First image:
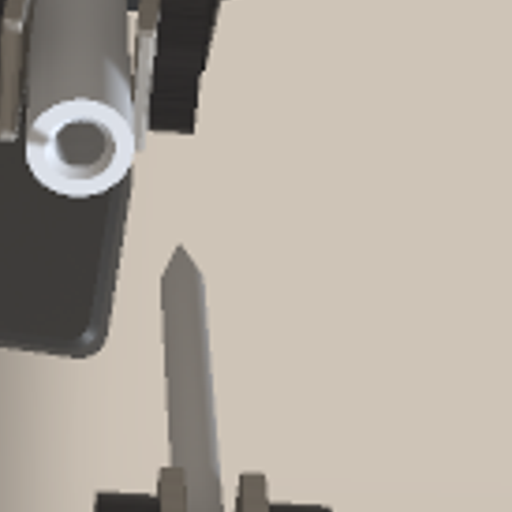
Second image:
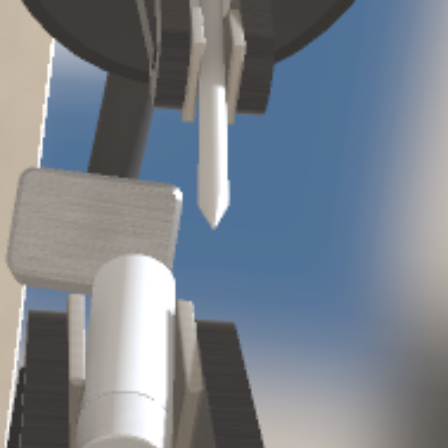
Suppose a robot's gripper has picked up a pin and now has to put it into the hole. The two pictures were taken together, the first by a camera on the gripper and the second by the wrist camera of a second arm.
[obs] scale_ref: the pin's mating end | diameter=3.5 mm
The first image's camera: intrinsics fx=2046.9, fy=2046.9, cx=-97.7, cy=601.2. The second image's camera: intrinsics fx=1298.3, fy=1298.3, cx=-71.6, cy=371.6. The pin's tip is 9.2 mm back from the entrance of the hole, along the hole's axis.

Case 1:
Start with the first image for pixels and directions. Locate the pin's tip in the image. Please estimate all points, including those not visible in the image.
(179, 247)

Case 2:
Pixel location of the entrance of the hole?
(79, 148)

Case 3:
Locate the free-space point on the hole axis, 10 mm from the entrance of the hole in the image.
(80, 211)

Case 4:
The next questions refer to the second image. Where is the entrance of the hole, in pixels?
(134, 289)

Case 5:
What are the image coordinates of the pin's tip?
(213, 226)

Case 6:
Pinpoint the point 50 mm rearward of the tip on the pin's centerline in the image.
(211, 40)

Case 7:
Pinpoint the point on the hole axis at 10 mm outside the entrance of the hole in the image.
(137, 241)

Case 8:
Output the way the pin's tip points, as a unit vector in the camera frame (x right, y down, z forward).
[-0.16, 0.62, -0.77]

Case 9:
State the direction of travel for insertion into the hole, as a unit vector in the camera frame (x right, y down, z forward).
[-0.16, 0.61, -0.78]

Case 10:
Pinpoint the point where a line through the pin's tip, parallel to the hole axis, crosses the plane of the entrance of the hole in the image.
(214, 270)

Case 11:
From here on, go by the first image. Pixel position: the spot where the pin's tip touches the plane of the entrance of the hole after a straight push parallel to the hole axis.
(175, 188)

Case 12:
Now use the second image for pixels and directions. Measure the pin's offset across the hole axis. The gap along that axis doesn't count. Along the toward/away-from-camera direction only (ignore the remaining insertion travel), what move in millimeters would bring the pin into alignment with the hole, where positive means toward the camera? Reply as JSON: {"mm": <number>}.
{"mm": -2.5}

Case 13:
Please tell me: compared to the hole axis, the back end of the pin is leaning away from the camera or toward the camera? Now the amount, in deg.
toward, 1 deg

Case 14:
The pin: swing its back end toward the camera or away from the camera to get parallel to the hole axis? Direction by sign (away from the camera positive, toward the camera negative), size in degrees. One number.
1

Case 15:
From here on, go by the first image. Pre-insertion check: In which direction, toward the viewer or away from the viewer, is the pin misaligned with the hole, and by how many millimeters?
Away from the viewer, 4.4 mm

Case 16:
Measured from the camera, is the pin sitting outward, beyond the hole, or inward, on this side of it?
Outward

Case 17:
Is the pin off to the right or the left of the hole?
It's off to the right.

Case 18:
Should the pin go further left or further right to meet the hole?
left
